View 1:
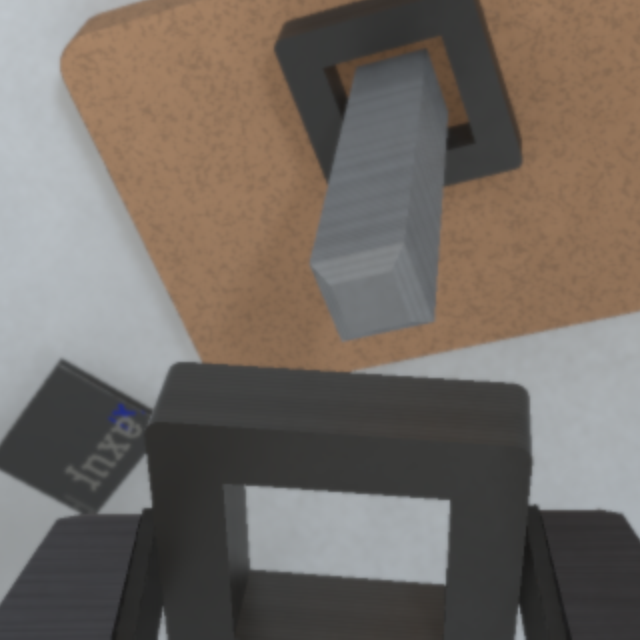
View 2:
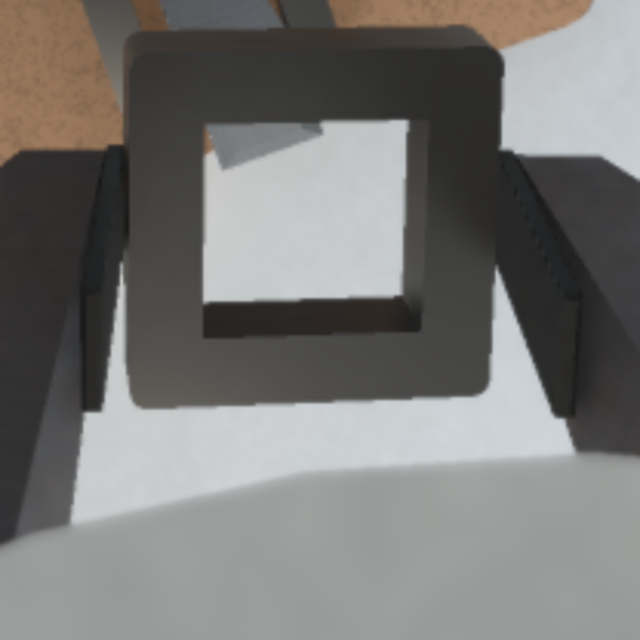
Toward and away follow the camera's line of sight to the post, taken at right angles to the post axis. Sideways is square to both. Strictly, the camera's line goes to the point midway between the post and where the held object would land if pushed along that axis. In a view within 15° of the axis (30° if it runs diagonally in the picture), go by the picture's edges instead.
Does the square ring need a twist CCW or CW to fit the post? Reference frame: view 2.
It needs a 19° twist CCW.
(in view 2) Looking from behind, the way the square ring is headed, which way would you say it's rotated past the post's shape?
Clockwise.
